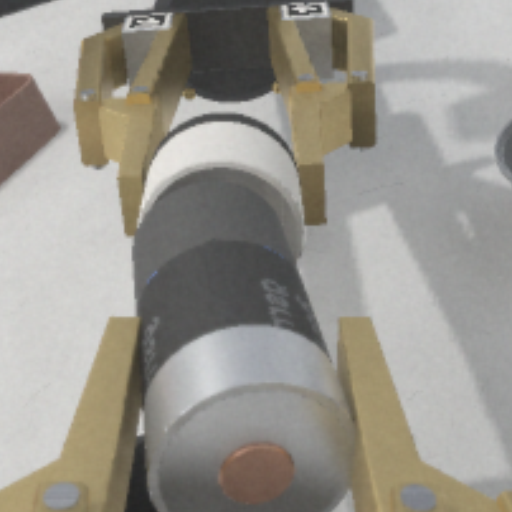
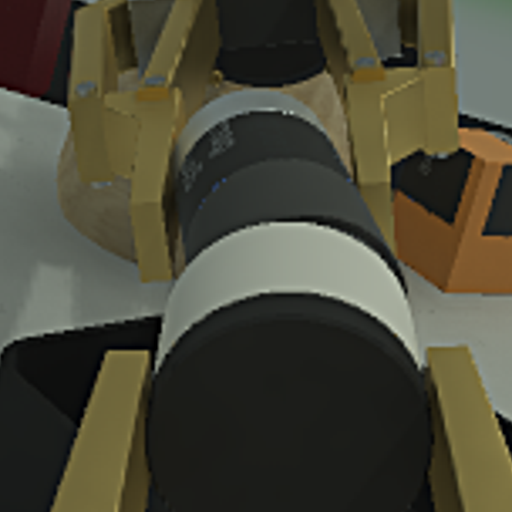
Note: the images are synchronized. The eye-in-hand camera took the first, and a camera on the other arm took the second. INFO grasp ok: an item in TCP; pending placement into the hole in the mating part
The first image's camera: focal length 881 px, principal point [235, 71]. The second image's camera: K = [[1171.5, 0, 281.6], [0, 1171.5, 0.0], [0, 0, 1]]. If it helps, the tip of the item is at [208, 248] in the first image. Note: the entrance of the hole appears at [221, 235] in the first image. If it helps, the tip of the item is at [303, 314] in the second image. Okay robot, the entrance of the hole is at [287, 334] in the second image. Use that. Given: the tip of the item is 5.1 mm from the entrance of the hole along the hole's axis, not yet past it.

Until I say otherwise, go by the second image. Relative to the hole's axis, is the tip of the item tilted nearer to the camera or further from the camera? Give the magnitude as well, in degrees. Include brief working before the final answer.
Tip at [303, 314]
50 mm back along its center line: [260, 186]
If it were straight, that would be at [298, 178]
The difference has a component of 5.7 px further from the camera
At about 4.74 px/mm, that's 5.7 / 4.74 = 1.2 mm
Its tail end leans asin(1.2 / 50) = 1° that way, so its tip points nearer to the camera
Final answer: 1° nearer
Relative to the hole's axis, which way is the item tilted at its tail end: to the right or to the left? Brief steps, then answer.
Tip at [303, 314]
50 mm back along its center line: [260, 186]
If it were straight, that would be at [298, 178]
The difference has a component of 38.7 px to the left
At about 5.15 px/mm, that's 38.7 / 5.15 = 7.5 mm
Its tail end leans asin(7.5 / 50) = 9° that way, so its tip points to the right
Final answer: left
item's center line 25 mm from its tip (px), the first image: [224, 321]
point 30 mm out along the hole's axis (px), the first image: [217, 319]
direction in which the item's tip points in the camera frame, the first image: [-0.15, -0.37, 0.92]
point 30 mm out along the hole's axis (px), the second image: [286, 240]
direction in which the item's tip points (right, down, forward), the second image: [0.15, 0.24, -0.96]
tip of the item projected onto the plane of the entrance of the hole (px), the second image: [304, 332]
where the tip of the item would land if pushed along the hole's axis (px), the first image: [209, 235]
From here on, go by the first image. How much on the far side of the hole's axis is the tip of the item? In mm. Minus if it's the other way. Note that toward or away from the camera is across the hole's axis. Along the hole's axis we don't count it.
+0.2
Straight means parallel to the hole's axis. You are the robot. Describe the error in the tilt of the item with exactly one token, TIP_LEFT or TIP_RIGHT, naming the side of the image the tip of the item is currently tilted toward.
TIP_LEFT
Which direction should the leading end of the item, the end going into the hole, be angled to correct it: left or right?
right
